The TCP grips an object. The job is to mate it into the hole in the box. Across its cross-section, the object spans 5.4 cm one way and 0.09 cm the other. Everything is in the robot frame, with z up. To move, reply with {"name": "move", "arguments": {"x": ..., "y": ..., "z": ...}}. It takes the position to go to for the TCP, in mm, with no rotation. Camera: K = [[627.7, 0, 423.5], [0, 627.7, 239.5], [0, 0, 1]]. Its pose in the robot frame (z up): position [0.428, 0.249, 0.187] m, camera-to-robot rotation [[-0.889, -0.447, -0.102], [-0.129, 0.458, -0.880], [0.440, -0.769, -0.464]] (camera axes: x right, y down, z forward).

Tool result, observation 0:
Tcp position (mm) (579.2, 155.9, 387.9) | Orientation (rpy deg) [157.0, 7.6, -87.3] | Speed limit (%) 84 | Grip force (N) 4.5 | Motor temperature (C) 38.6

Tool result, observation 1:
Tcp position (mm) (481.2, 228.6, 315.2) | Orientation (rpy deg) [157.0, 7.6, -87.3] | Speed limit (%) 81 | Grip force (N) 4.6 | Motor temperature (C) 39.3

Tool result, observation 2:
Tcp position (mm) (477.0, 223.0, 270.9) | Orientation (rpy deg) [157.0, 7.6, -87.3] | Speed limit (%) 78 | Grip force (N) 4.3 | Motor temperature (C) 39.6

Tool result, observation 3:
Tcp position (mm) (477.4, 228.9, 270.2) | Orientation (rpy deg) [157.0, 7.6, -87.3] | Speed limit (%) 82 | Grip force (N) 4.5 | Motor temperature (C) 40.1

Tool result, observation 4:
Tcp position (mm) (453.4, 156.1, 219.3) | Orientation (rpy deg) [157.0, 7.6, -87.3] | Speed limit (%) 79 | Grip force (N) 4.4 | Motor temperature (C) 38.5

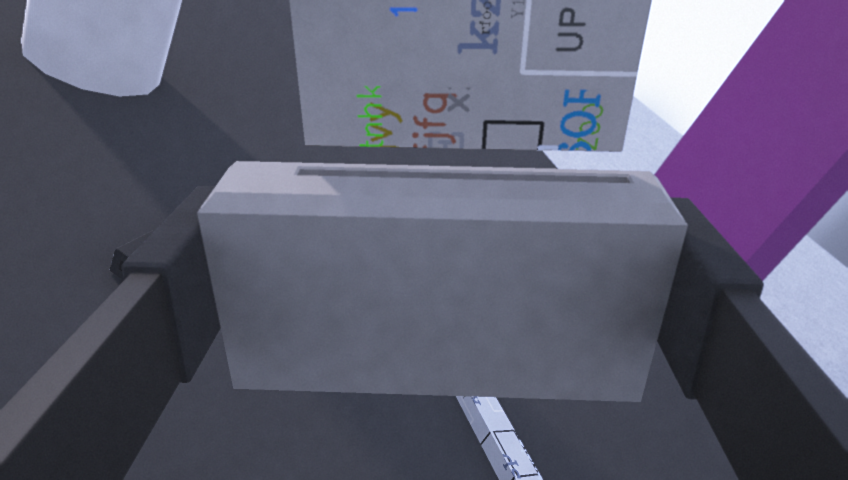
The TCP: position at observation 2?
(477.0, 223.0, 270.9)
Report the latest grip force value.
4.4 N
